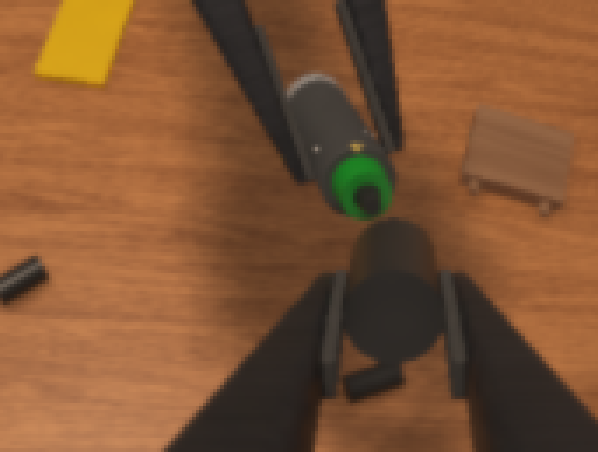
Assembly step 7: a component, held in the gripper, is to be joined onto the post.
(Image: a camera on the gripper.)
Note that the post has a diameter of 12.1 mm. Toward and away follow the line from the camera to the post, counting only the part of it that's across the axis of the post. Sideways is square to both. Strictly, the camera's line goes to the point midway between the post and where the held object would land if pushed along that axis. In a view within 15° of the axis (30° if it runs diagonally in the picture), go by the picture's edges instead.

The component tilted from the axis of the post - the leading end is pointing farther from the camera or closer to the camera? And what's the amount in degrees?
12.7 degrees farther
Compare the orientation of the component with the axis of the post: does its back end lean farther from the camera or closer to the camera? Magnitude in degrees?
12.7 degrees closer
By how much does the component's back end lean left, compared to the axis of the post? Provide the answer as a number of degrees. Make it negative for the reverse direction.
8.4
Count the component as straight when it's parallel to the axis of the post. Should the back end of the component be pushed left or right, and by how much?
Right, 8.4°
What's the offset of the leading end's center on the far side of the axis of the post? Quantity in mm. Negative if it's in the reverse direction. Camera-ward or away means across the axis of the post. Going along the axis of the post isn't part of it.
0.6
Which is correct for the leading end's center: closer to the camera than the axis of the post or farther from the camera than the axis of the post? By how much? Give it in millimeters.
0.6 mm farther
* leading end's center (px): (393, 258)
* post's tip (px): (372, 207)
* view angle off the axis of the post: 25.3 degrees
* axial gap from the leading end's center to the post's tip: 22.3 mm
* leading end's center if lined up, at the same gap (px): (398, 252)
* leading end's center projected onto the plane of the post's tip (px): (368, 212)
